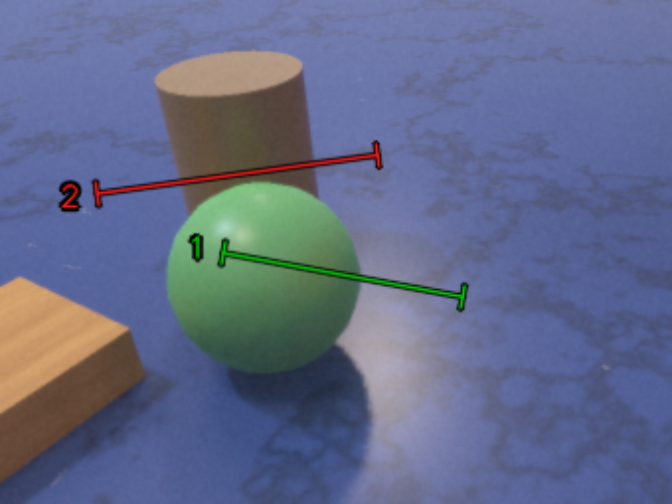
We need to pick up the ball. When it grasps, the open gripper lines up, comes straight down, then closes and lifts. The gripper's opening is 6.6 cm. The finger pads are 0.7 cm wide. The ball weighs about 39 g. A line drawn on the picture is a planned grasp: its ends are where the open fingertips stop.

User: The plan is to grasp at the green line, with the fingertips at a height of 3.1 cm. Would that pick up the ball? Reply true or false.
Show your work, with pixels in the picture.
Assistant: Open fingertips: [223, 252] and [462, 296]
Way in: a finger hits the ball at [209, 202].
Answer: false
